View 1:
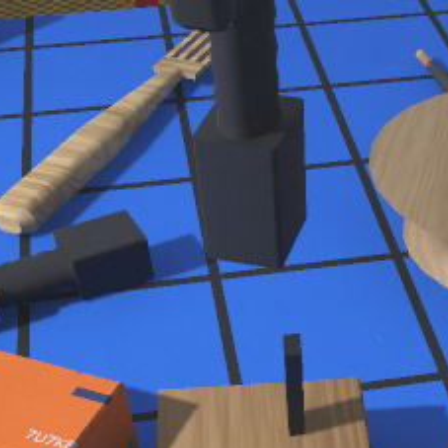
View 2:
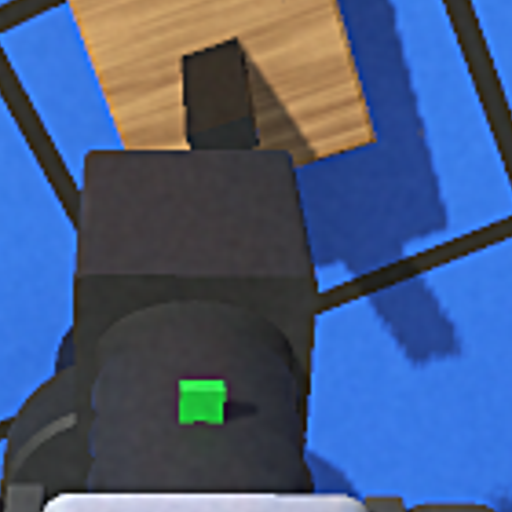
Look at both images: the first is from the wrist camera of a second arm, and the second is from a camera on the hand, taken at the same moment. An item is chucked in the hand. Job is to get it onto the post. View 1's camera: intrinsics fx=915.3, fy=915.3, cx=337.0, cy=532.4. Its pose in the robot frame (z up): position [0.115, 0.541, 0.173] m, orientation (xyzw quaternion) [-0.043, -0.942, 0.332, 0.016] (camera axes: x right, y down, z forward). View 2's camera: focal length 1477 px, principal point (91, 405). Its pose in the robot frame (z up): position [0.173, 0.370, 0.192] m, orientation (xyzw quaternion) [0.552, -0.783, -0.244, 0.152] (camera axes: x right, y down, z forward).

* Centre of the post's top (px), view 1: (292, 344)
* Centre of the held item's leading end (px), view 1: (258, 237)
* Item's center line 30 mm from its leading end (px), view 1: (246, 78)
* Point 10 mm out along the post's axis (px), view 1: (290, 307)
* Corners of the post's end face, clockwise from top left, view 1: (282, 334), (299, 333), (302, 354), (284, 355)
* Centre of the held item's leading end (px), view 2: (186, 224)
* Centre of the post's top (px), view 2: (222, 141)
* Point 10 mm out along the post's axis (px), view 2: (226, 180)
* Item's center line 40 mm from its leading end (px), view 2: (199, 490)
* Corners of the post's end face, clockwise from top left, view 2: (185, 136), (249, 115), (259, 146), (196, 166)
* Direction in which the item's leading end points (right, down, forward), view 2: [0.03, -0.55, 0.83]
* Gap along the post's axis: 2.89 cm
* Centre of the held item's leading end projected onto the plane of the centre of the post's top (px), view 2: (180, 103)
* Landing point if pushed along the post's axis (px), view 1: (267, 354)
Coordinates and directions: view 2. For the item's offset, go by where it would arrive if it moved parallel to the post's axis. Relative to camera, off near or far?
Near
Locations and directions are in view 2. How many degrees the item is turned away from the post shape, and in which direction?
19° clockwise
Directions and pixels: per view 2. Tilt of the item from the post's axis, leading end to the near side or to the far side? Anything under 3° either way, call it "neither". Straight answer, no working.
neither
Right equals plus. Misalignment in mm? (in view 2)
-4.2 mm
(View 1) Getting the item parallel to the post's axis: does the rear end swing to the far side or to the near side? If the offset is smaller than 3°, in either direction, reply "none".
none
